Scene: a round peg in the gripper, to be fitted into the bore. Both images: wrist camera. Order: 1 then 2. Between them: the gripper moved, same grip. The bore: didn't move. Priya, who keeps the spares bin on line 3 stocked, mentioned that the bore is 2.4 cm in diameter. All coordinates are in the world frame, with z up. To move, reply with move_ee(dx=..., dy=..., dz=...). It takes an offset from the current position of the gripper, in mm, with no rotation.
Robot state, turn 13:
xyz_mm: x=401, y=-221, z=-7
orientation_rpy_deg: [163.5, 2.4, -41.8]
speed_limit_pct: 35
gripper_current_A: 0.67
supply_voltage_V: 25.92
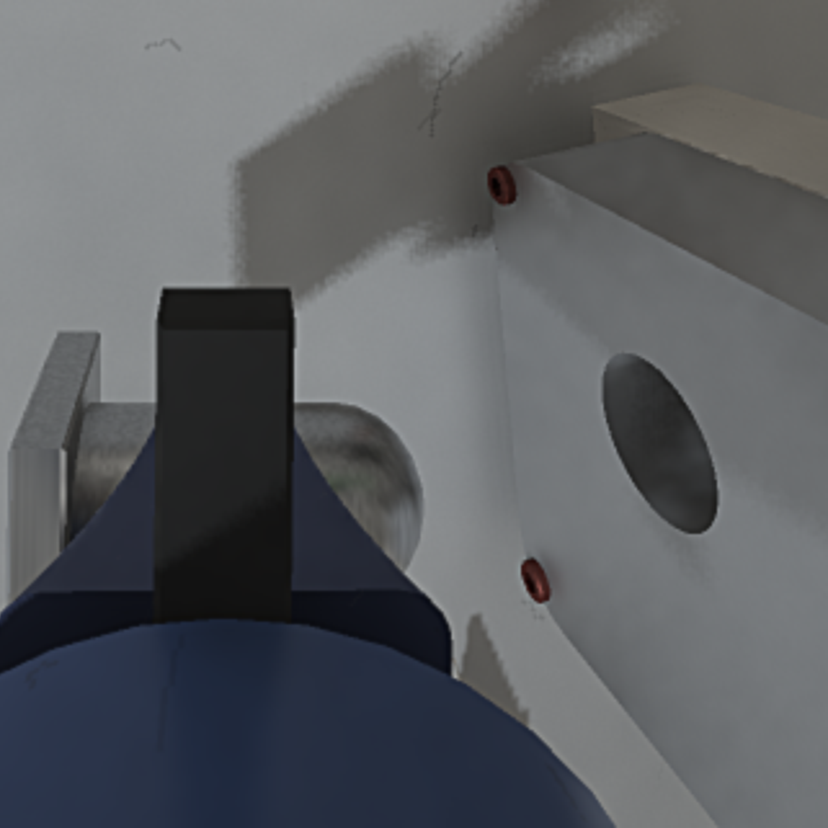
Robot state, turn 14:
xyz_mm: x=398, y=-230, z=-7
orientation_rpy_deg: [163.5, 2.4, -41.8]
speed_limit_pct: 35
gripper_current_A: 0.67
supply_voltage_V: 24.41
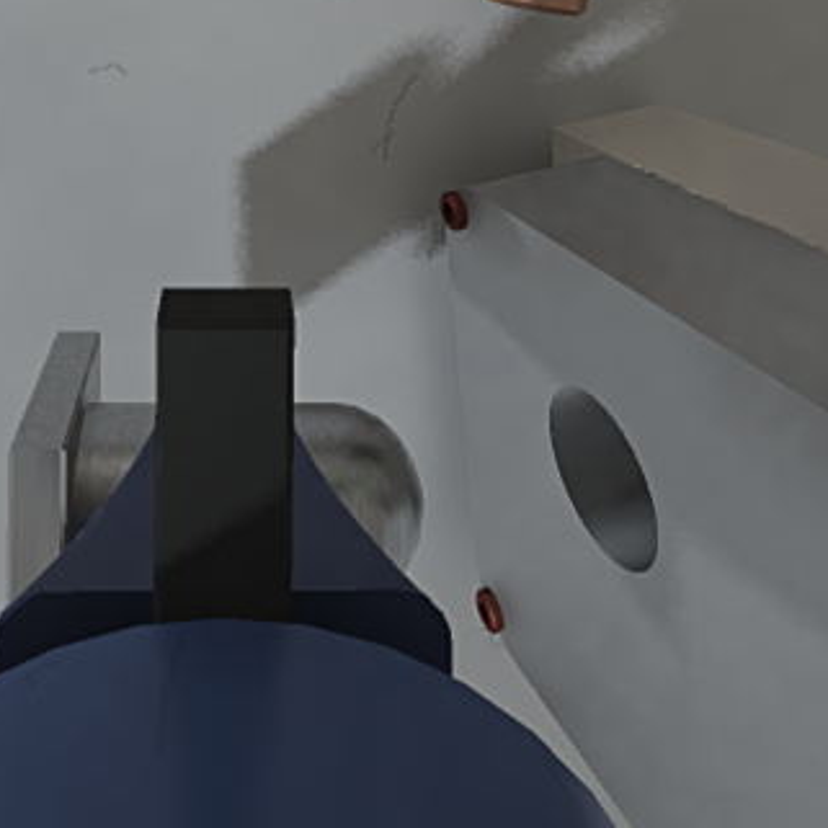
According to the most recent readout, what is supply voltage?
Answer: 24.41 V

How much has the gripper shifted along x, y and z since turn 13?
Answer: x=-3, y=-9, z=0
